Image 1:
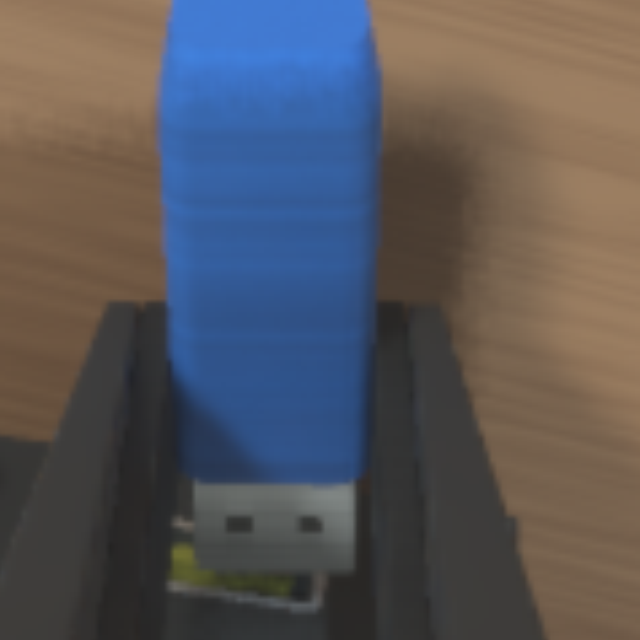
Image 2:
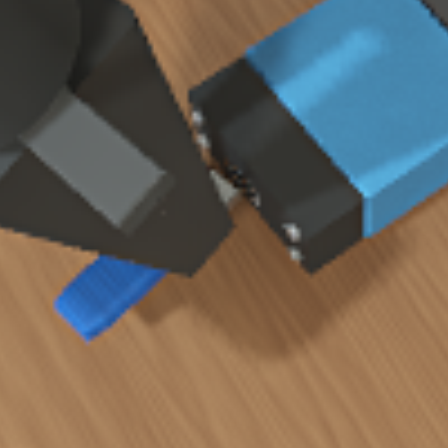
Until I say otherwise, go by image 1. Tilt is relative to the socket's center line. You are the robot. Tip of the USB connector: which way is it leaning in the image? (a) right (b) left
a

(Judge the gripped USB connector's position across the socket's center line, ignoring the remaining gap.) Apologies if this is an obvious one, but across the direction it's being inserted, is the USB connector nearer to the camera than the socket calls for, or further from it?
nearer

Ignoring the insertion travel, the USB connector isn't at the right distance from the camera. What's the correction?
Move it farther from the camera.

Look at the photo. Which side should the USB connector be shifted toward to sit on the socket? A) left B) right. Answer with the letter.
A

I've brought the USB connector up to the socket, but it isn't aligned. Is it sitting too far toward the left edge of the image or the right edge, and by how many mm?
The right edge, 2.8 mm

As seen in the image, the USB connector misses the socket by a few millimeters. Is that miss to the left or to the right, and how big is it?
To the right, 2.8 mm
